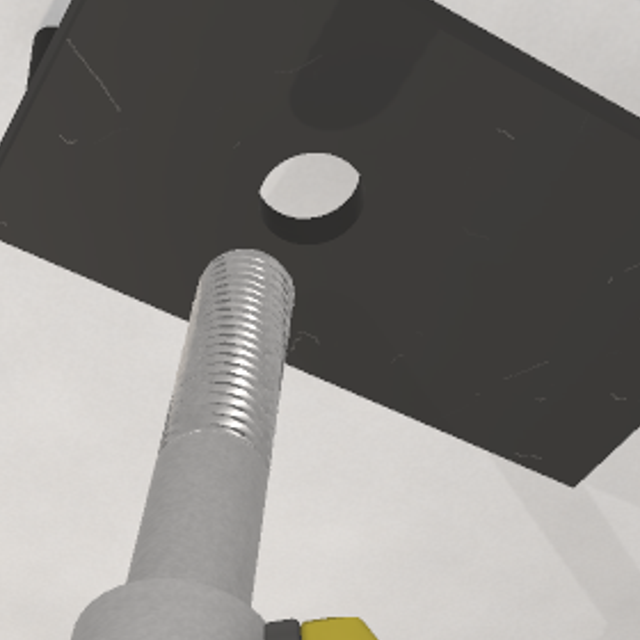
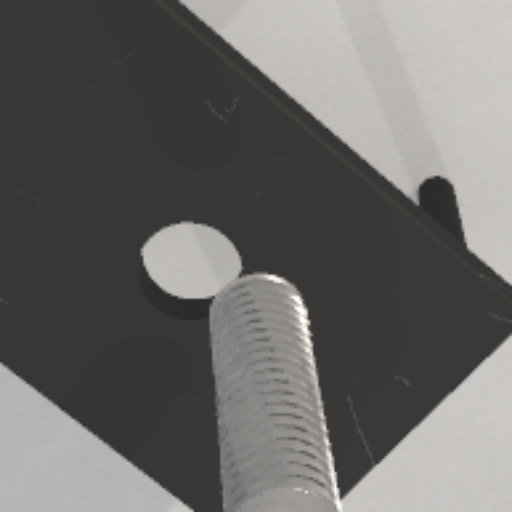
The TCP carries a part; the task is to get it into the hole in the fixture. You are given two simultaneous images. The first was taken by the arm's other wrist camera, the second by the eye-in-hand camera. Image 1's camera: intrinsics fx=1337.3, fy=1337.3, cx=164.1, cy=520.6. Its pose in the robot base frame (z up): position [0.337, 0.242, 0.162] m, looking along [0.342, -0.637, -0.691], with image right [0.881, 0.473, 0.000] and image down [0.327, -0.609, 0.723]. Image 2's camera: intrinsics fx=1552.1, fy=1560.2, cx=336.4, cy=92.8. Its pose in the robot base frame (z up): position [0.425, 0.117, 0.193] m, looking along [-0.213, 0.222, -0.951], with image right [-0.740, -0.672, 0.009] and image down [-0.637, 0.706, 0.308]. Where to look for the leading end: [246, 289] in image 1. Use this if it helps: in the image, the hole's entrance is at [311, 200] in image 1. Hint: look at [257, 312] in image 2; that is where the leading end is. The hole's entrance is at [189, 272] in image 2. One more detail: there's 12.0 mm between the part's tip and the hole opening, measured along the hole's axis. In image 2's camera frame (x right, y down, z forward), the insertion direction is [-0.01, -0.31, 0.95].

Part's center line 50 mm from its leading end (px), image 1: [183, 621]

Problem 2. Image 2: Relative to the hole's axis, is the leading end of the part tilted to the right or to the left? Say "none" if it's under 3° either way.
Left

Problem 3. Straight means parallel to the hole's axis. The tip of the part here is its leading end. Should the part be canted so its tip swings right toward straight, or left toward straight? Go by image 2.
Right
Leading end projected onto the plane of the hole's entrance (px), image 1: [241, 223]
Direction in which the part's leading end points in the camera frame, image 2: [-0.12, -0.45, 0.89]

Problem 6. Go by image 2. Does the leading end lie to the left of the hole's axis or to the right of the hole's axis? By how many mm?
Right, 8 mm

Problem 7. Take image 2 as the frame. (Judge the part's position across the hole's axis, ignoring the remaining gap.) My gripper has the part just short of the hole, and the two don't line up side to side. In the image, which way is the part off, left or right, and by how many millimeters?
Right, 8 mm
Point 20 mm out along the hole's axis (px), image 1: [327, 314]

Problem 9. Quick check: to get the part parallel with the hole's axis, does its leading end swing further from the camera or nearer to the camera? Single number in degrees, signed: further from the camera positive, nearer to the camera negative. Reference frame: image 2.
8

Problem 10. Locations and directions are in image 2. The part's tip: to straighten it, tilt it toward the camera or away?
Away, by 8°.
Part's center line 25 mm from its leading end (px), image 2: [278, 477]
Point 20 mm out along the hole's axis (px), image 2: [172, 358]
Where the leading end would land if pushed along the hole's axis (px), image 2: [262, 263]

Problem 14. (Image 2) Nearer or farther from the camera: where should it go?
farther

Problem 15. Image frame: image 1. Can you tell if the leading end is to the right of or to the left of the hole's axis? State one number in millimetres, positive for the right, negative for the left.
-8

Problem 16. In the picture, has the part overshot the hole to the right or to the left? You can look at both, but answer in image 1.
It has overshot to the left.
